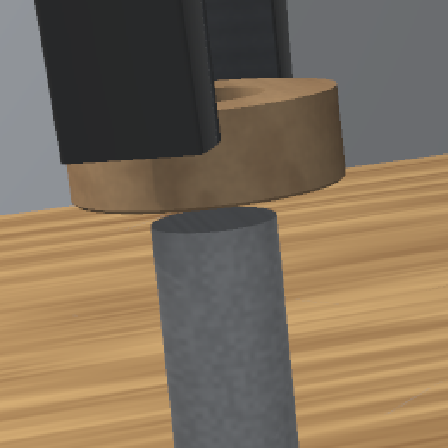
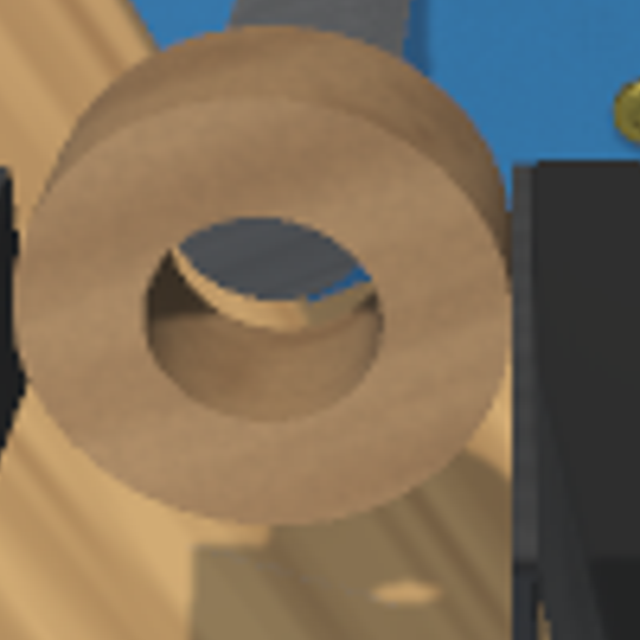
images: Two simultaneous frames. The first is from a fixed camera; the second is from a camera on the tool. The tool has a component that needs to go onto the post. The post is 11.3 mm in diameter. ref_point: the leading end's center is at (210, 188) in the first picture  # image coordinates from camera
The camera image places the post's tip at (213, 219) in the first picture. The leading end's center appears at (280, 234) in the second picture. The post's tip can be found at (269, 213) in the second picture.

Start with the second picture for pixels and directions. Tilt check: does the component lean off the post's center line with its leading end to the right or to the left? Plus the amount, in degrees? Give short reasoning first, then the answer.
Leading end at (280, 234)
10 mm back along its center line: (259, 339)
If it were straight, that would be at (253, 343)
The difference has a component of 4.4 px to the right
At about 20.65 px/mm, that's 4.4 / 20.65 = 0.2 mm
Its tail end leans asin(0.2 / 10) = 1° that way, so its leading end points to the left
Answer: left, 1°

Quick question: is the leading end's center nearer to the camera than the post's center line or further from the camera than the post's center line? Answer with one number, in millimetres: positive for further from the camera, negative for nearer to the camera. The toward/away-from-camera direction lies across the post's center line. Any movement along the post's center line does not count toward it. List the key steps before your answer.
The second picture: leading end at (280, 234), post at (269, 213)
The first picture: leading end at (210, 188), post at (213, 219)
Let g be the gap along the axis, d the offset away from the second picture's camera, and s the offset to the right in the second picture
s ≈ 0.9 mm
In the second picture it looks 0.9 mm out along the axis: 0.53 g + 0.85 d - 0.01 s = 0.9
In the first picture it looks 2.8 mm out along the axis: 0.98 g - 0.09 d + 0.17 s = 2.8
Solving: g = 2.6 mm, d = -0.6 mm
Answer: -0.6

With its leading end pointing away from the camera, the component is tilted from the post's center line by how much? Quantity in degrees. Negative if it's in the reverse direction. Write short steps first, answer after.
If it were straight, the component would be seen about 33° from end-on
It's seen about 31° from end-on
Its tail end leans 33 - 31 = 2° nearer to the camera, so its leading end points further from the camera
Answer: 2
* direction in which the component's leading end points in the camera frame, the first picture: [0.08, 0.98, 0.20]
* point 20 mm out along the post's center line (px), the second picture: (209, 442)
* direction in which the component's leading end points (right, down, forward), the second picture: [0.00, -0.38, 0.93]
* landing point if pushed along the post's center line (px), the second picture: (287, 208)
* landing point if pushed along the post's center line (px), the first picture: (212, 217)

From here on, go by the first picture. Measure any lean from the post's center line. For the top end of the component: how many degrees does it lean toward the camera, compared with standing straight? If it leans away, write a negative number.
-2°

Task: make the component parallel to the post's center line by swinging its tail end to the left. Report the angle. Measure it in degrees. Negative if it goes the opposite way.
-1
